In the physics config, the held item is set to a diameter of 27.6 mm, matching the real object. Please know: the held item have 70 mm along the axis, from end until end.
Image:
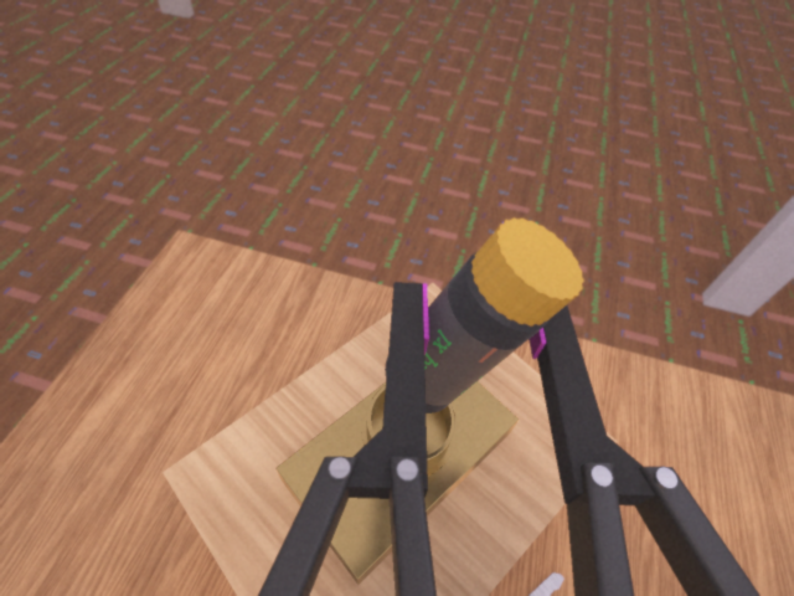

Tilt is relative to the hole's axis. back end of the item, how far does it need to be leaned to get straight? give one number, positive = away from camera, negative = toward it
-5°
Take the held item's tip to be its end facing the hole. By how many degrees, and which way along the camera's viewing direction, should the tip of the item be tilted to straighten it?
5° away from the camera
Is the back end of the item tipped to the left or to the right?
right
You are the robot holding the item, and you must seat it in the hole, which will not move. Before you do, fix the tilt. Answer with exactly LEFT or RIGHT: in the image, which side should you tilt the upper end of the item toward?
LEFT
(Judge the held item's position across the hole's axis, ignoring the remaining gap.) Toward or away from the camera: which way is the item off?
Away from the camera
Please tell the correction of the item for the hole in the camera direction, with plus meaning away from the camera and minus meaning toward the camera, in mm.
-1 mm
